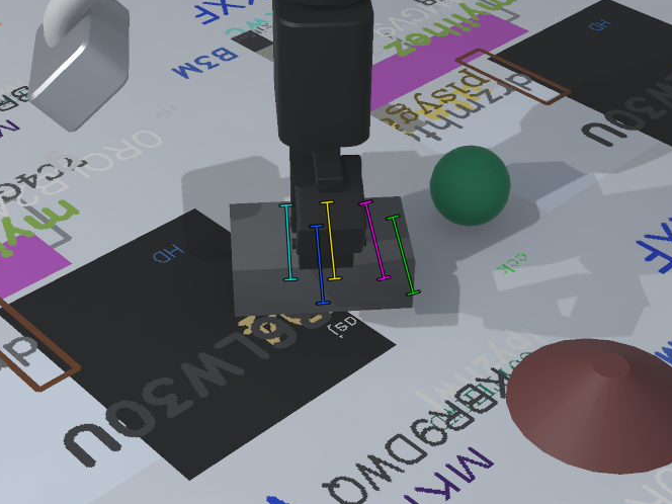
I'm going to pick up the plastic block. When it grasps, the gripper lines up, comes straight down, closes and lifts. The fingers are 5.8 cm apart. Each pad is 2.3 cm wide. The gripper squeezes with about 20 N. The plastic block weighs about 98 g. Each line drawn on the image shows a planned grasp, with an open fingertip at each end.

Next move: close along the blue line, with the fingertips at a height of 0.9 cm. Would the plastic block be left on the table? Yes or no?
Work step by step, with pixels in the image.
Open fingertips: [316, 225] and [323, 303]
Way in: clear.
The fingers overlap it by 1.8 cm from their tips.
Width at the pads: 5.0 cm
Once gripped, the pads press on it head-on.
Weight: about 98 g
Center of mass: [319, 255], 0.1 cm horizontally from the middle of where it's gripped
The pads can hold that.
Answer: No
